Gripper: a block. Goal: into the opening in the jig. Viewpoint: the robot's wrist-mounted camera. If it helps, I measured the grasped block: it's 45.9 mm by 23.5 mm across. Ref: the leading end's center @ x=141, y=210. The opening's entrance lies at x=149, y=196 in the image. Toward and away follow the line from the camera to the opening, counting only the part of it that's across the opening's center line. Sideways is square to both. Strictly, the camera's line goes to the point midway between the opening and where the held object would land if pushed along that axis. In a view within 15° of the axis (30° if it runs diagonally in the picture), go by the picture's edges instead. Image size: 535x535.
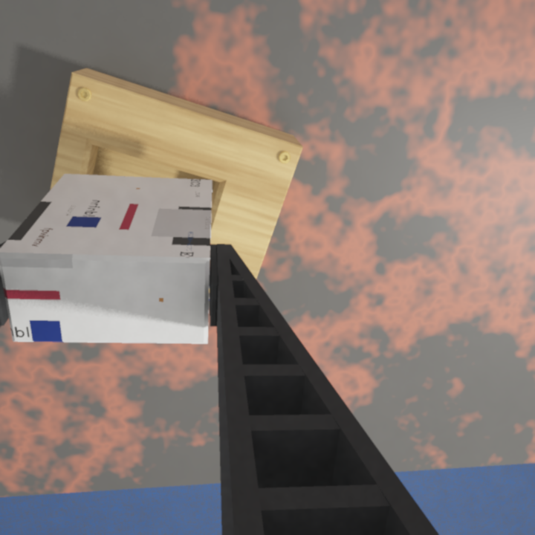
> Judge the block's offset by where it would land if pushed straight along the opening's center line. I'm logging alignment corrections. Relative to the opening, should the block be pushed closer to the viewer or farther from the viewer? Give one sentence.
It should be pushed farther from the viewer.
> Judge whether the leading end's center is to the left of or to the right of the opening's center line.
left
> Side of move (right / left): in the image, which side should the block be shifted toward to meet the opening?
Right
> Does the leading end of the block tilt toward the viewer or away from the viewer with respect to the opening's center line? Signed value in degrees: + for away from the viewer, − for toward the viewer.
-3.5
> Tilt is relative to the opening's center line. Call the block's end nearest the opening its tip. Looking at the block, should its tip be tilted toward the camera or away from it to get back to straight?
away
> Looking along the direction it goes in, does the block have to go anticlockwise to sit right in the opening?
No
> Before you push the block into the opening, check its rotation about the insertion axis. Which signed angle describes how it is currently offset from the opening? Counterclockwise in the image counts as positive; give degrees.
+14.8°
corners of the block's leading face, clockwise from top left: x=68, y=175, x=209, y=181, x=207, y=242, x=75, y=238
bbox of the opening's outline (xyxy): [78, 145, 219, 242]
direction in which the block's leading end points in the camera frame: [-0.08, -0.45, 0.89]
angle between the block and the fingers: 3.5°
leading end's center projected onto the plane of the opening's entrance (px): x=148, y=191
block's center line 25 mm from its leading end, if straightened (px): x=131, y=237
